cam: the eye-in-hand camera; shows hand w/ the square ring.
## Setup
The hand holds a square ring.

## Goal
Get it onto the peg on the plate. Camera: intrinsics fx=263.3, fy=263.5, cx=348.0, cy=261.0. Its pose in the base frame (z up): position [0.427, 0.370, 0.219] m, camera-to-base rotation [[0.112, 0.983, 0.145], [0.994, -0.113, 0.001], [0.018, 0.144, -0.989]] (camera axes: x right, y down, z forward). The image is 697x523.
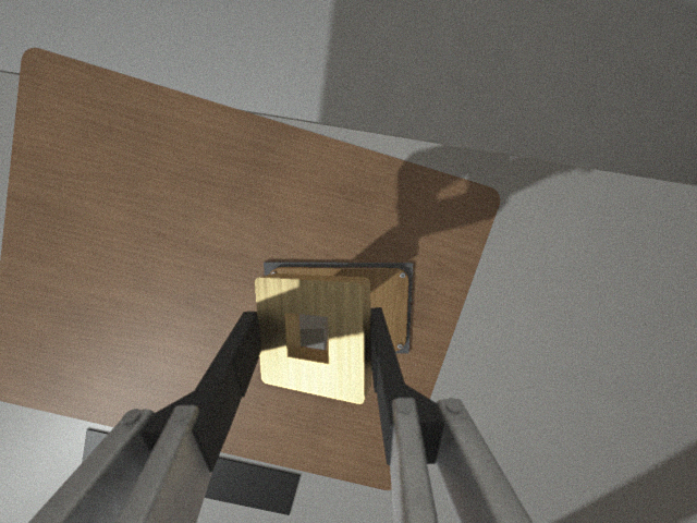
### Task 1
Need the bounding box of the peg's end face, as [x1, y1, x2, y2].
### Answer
[287, 329, 324, 362]

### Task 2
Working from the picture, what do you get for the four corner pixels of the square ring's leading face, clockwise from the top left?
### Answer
(270, 272), (370, 277), (371, 388), (276, 369)

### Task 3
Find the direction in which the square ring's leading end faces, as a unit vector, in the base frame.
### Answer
[0.05, 0.36, -0.93]

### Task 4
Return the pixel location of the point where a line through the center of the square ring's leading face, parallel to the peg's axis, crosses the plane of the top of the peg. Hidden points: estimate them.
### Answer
(321, 315)

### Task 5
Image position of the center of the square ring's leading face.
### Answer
(319, 328)

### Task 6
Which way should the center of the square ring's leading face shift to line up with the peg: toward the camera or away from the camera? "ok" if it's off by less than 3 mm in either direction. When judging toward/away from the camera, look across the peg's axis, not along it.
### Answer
Away

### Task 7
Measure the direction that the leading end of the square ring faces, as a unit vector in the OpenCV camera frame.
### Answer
[0.35, -0.13, 0.93]

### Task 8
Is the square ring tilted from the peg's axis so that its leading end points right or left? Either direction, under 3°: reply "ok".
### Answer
Right

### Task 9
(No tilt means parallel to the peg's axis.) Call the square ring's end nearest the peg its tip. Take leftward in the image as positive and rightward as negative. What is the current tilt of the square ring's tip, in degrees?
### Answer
-20.6°

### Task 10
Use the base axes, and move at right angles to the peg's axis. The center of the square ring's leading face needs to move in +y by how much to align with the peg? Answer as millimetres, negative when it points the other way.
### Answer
-11.8

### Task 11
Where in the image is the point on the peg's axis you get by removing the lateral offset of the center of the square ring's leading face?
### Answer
(301, 362)

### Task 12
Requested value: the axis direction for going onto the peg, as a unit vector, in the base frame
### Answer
[0.00, 0.00, -1.00]

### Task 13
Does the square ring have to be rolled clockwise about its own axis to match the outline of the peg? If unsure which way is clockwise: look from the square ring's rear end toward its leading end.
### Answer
Yes

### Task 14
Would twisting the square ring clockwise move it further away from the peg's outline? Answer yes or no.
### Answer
No

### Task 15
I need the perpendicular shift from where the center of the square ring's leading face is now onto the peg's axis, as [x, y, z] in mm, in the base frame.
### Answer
[17.8, -11.8, 0.0]

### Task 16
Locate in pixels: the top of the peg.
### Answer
(306, 346)
